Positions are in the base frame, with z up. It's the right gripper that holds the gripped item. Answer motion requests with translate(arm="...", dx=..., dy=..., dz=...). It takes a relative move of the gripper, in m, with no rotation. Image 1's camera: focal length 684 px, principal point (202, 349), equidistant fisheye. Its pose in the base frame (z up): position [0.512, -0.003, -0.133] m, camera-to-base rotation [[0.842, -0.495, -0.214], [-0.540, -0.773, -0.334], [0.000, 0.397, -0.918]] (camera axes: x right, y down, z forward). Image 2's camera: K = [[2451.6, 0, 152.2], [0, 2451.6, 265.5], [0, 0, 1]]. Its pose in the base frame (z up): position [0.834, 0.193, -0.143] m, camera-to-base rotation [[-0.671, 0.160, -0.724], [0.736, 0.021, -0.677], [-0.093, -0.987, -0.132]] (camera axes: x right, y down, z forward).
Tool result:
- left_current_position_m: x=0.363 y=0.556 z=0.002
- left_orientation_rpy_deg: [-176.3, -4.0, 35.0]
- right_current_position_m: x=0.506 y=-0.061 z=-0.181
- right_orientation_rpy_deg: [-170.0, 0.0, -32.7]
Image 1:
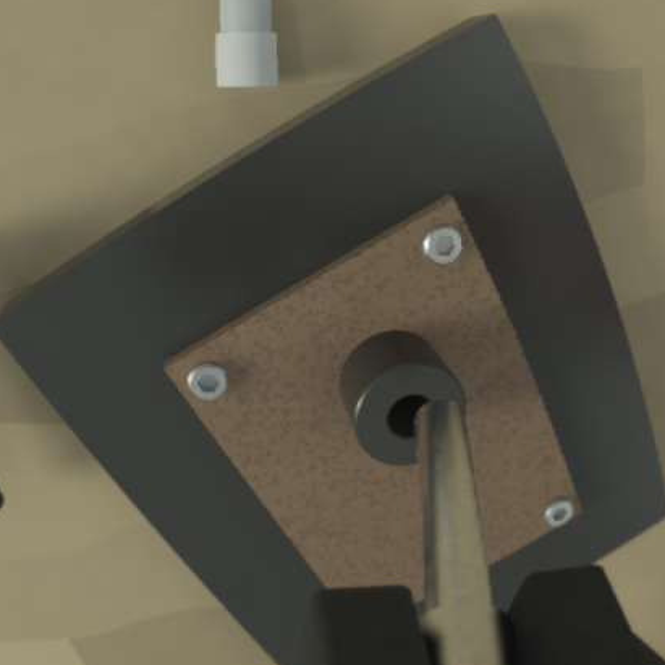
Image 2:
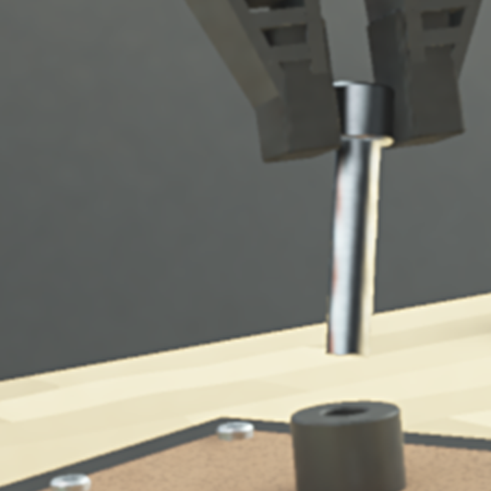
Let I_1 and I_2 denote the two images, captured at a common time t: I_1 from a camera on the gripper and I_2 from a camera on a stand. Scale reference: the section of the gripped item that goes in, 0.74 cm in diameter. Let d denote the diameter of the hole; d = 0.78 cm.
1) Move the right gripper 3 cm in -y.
translate(arm="right", dx=0.000, dy=-0.030, dz=0.000)
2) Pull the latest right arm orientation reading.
[-170.0, 0.0, -32.7]
